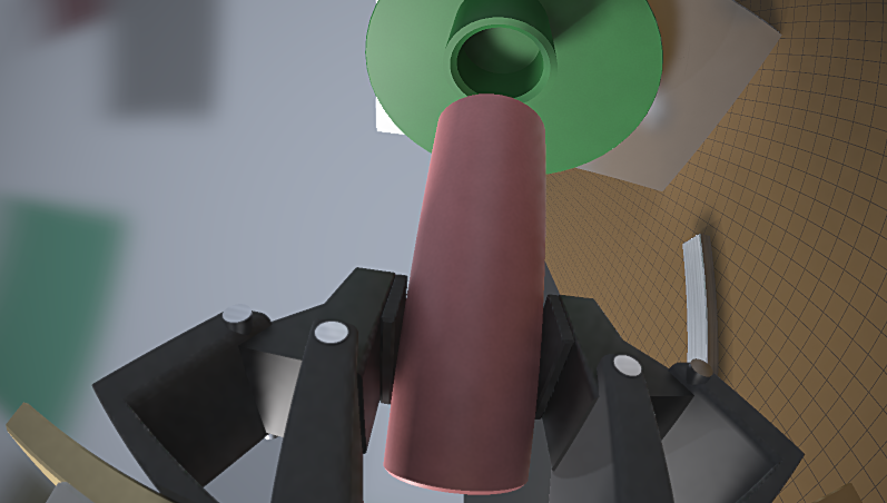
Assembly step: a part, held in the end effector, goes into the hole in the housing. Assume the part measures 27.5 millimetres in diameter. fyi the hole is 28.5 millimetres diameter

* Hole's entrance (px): (500, 68)
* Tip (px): (491, 132)
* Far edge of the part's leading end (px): (489, 164)
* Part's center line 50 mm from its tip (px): (471, 331)
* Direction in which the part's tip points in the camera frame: [0.11, -0.93, 0.34]
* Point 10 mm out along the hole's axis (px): (499, 84)
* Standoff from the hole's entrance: 34.8 mm
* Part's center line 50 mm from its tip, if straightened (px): (474, 321)
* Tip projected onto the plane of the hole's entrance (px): (495, 65)

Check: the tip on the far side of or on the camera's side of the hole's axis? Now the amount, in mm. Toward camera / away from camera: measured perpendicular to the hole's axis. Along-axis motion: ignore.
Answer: Camera's side, 0.9 mm

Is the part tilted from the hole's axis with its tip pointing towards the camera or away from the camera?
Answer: Towards
